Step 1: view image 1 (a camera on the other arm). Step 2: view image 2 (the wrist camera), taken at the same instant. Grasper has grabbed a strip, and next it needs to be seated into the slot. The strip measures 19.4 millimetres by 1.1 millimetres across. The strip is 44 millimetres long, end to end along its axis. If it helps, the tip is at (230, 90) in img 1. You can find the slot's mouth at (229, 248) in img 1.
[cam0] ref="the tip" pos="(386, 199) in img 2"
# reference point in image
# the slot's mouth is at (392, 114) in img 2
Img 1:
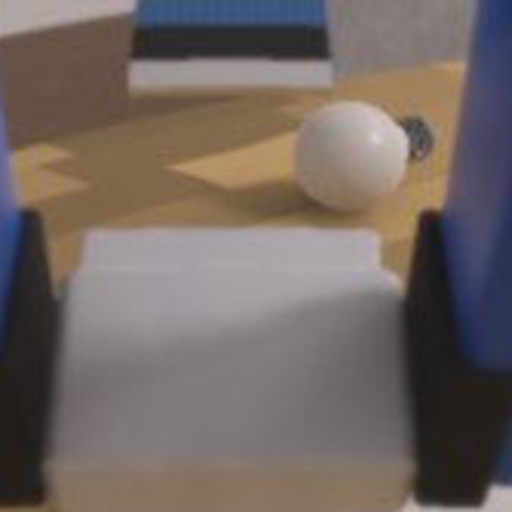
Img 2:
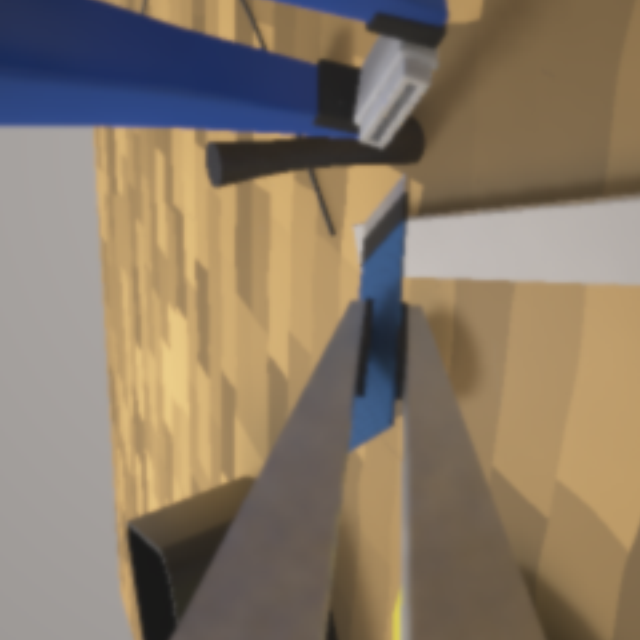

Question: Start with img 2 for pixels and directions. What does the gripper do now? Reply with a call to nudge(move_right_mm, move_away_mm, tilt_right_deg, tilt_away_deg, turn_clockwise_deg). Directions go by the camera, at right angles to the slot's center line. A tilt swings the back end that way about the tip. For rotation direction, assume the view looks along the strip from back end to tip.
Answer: nudge(-0.3, -0.2, 0, 0, 0)
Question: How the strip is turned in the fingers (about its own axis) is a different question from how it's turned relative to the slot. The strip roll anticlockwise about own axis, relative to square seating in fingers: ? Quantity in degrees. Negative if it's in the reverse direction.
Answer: -21
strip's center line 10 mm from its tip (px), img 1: (230, 28)
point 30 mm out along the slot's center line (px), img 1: (229, 32)
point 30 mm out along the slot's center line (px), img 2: (381, 239)
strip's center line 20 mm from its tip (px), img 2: (378, 296)
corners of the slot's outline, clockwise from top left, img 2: (408, 84), (418, 87), (378, 142), (369, 139)
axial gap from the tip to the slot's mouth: 21.1 mm
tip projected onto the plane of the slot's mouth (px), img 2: (394, 115)
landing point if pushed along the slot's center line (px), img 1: (230, 250)
